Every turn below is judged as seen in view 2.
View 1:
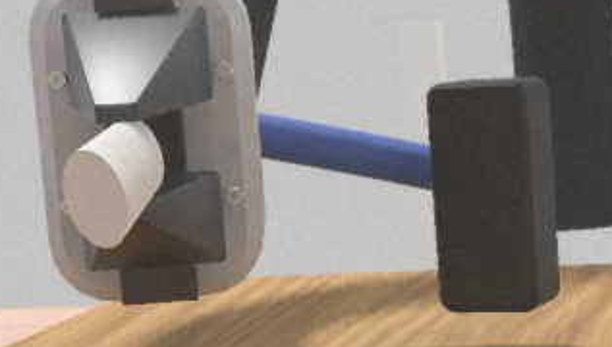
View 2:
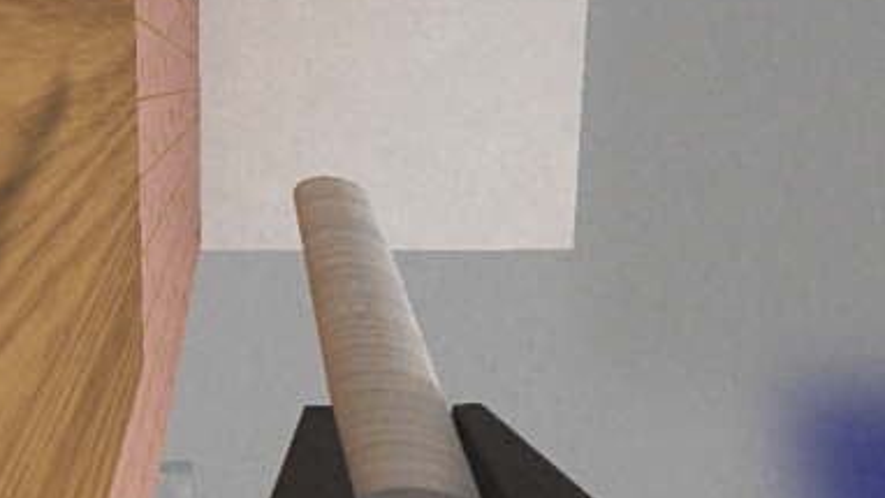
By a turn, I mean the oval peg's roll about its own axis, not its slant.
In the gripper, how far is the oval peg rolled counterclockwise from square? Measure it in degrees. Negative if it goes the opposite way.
-14
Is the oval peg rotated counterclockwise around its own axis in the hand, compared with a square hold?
no
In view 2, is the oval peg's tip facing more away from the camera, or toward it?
away
